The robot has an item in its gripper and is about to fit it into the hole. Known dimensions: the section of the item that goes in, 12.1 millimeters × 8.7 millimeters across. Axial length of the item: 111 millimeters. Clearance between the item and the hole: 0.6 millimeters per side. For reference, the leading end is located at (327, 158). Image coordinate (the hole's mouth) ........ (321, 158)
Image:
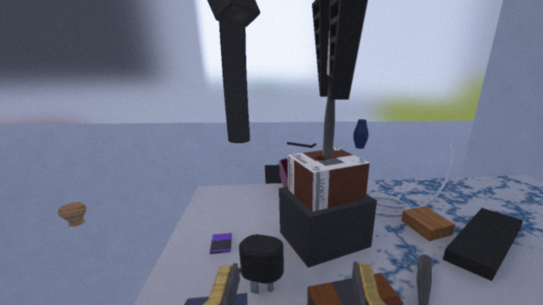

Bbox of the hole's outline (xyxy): [315, 156, 327, 160]
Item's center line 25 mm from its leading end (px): (328, 132)
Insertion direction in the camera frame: [-0.02, 0.91, 0.41]
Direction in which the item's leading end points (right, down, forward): [-0.04, 0.88, 0.47]
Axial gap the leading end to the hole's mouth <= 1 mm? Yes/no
Yes
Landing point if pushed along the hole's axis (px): (327, 158)
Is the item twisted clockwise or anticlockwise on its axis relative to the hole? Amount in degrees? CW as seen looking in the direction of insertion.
Unclear from this view: somewhere between 29.0° clockwise and 7.0° anticlockwise. A closer look or another angle would help.
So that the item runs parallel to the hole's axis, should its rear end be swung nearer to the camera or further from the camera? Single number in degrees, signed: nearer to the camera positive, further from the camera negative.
-3.9
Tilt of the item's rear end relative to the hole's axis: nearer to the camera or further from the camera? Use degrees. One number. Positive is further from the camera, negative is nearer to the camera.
-3.9
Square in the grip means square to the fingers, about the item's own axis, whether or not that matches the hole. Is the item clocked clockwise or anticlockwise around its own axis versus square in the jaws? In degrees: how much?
Unclear from this view: somewhere between 22.0° clockwise and 14.0° anticlockwise. I'd look again from closer, or from another side.
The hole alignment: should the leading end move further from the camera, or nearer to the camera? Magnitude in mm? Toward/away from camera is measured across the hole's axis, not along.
Hard to tell from this view: probably between 2.0 mm nearer and 11.0 mm further. A closer look or another angle would help.
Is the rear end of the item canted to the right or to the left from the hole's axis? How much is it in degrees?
1.2° right
